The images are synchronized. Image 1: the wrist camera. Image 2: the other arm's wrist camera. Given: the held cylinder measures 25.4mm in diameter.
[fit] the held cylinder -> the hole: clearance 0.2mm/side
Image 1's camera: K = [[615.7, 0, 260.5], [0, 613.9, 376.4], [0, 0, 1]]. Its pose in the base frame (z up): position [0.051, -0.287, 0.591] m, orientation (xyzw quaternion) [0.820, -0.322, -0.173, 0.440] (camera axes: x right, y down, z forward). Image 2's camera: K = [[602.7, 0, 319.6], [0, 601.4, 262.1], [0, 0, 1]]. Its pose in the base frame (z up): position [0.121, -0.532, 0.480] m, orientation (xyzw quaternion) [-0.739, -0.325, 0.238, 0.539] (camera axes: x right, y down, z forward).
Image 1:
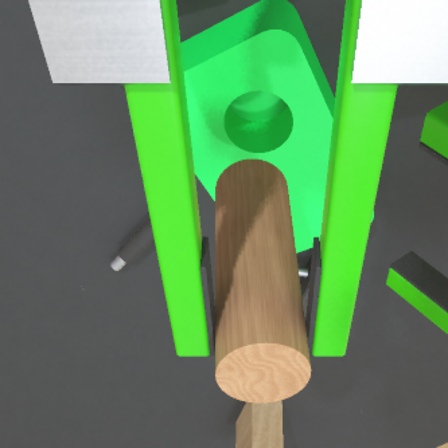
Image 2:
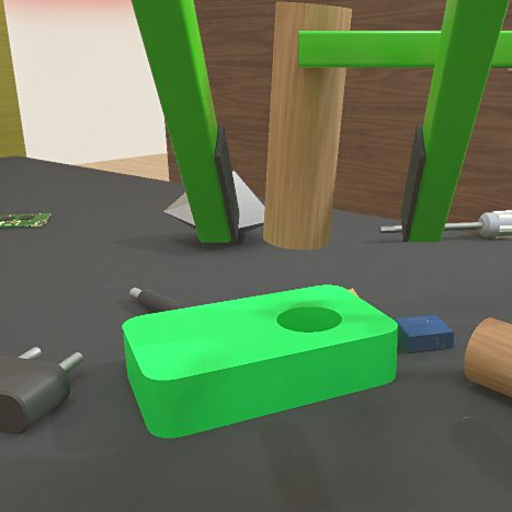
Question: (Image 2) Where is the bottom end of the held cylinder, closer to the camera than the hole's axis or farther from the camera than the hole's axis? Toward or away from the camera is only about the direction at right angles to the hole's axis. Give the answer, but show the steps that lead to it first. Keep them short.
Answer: Image 2: tip at [296, 238], hole at [309, 318]
Image 1: tip at [251, 191], hole at [258, 123]
Let g be the gap along the axis, d the offset away from image 2's camera, and s the offset to the right in image 2
s ≈ -4.7 mm
In image 2 it looks 30.6 mm out along the axis: 0.92 g + 0.39 d = 30.6
In image 1 it looks -2.3 mm across the axis (right is positive): -1.0 d - 0.05 s = -2.3
Solving: g = 32.2 mm, d = 2.5 mm
=> Farther
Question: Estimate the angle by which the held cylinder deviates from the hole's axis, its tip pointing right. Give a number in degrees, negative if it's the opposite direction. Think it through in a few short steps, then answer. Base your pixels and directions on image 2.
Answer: Tip at [296, 238]
50 mm back along its center line: [306, 104]
If it were straight, that would be at [294, 103]
The difference has a component of 12.1 px right
At about 2.82 px/mm, that's 12.1 / 2.82 = 4.3 mm
Its tail end leans asin(4.3 / 50) = 5° that way, so its tip points left
=> -5
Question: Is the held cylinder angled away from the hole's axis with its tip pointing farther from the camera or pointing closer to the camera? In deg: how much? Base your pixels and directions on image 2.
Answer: 3° farther
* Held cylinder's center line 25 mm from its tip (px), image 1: [254, 237]
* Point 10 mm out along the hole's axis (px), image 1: [258, 140]
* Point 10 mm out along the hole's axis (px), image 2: [309, 295]
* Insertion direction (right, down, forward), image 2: [0.00, 0.95, 0.30]
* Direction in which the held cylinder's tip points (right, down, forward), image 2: [-0.09, 0.93, 0.35]
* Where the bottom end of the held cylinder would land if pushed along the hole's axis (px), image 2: [297, 316]
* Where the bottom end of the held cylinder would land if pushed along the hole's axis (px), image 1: [252, 134]
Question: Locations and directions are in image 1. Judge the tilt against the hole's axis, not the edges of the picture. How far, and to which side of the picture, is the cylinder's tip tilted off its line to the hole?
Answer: 3° to the left
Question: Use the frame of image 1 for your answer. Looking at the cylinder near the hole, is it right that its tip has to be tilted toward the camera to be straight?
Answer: Yes
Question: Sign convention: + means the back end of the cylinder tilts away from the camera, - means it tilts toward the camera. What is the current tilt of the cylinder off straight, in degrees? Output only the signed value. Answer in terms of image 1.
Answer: -5
